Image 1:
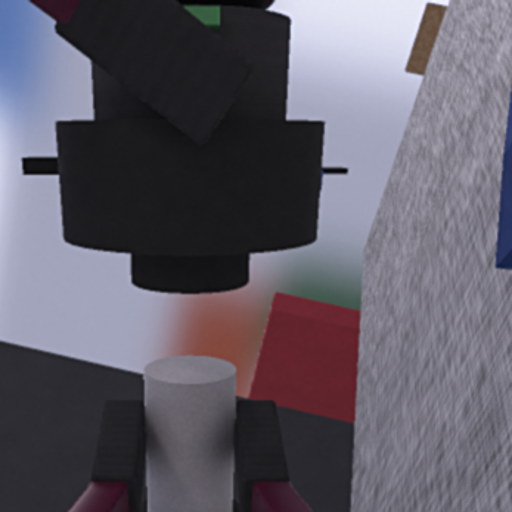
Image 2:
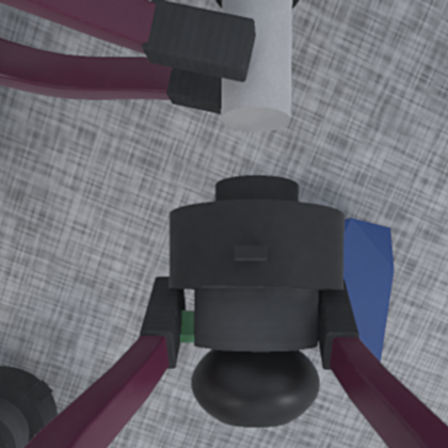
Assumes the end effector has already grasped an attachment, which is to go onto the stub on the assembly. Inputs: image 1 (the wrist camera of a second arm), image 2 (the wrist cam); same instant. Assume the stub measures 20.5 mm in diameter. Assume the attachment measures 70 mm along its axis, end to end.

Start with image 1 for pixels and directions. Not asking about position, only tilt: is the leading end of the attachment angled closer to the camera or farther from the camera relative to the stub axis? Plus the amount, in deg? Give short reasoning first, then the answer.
If it were straight, the attachment would be seen about 79° from end-on
It's seen about 79° from end-on
Its rear end leans 79 - 79 = 0°
=> 0°
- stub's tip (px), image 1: (190, 368)
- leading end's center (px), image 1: (190, 282)
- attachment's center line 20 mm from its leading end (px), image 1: (190, 181)
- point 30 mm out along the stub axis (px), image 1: (190, 228)
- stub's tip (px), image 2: (256, 120)
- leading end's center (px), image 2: (257, 185)
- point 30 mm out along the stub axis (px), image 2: (255, 222)
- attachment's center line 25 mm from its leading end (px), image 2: (256, 269)
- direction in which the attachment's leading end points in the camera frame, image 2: [0.01, -1.00, -0.03]
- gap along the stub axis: 19.0 mm
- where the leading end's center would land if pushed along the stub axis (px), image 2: (257, 120)
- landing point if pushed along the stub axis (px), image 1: (190, 368)
